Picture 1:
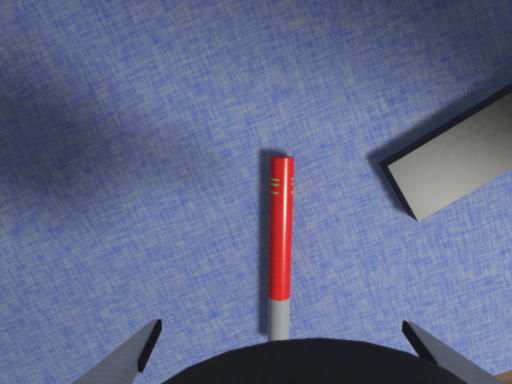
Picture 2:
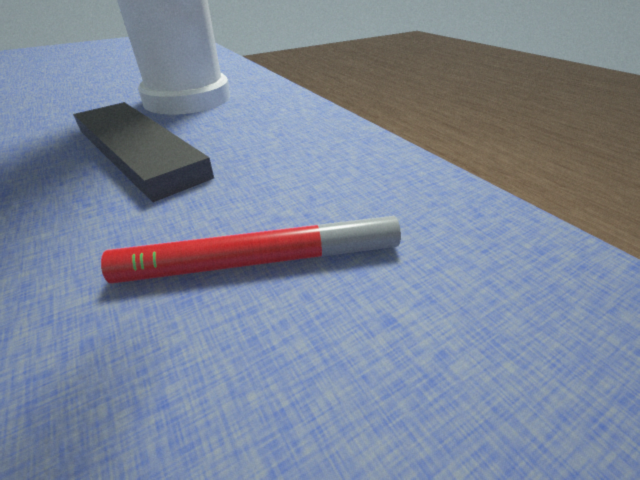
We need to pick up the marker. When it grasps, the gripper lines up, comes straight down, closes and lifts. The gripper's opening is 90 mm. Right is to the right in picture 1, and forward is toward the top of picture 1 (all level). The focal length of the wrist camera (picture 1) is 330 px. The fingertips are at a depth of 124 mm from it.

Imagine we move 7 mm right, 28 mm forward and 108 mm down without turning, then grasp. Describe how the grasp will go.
It's held firmly, and lifts cleanly.
